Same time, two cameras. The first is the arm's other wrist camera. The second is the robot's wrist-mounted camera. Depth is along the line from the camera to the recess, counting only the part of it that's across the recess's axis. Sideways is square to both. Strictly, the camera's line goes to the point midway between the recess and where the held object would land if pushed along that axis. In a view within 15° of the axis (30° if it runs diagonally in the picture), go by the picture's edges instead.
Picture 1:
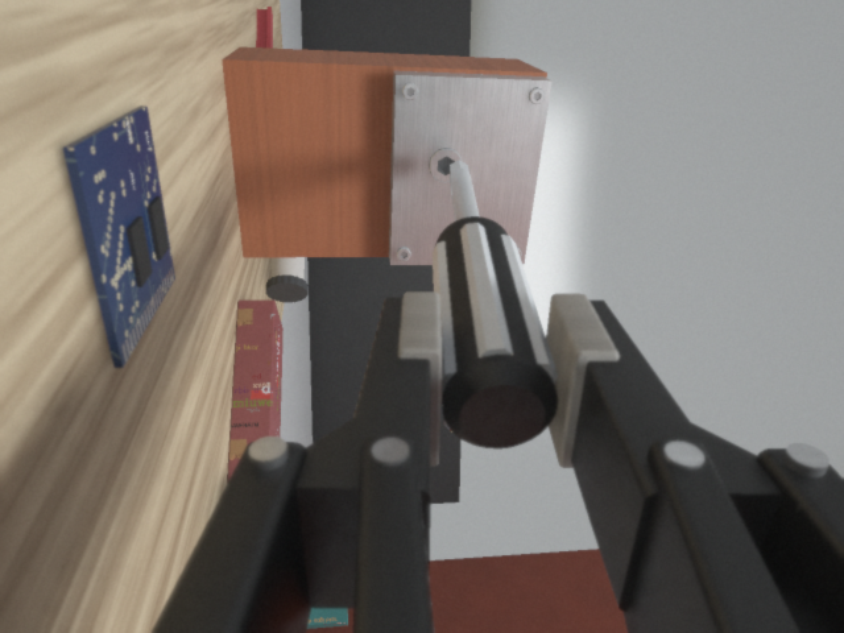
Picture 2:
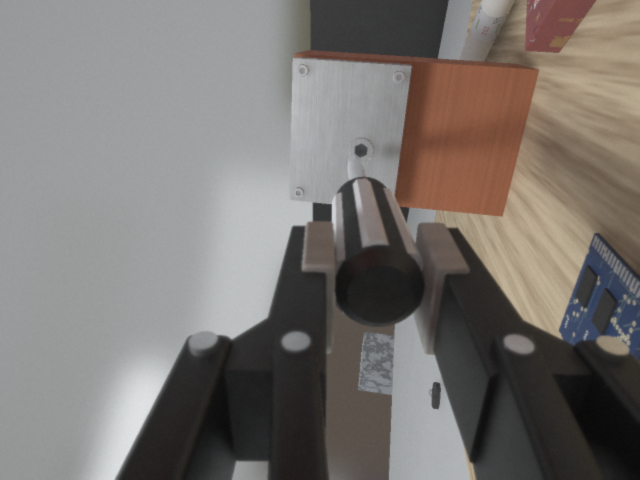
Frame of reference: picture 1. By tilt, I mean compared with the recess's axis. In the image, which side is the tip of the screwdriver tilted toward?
Right
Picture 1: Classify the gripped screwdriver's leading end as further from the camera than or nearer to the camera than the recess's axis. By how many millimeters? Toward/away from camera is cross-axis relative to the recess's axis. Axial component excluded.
nearer, 1.0 mm
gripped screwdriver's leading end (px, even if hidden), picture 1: (458, 169)
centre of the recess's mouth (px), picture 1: (446, 166)
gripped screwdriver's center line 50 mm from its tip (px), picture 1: (467, 223)
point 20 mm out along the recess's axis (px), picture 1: (454, 181)
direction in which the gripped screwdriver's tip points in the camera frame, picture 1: [-0.01, -0.54, 0.84]
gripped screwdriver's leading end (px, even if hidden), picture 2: (354, 162)
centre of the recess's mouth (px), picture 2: (360, 150)
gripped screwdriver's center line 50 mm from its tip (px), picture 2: (359, 189)
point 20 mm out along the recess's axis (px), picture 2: (358, 160)
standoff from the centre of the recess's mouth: 14.5 mm
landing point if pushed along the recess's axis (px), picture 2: (356, 155)
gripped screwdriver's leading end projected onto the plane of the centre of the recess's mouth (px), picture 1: (452, 159)
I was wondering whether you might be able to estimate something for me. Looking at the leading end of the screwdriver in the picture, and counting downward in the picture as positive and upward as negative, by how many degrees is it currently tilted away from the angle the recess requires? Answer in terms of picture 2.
+3°
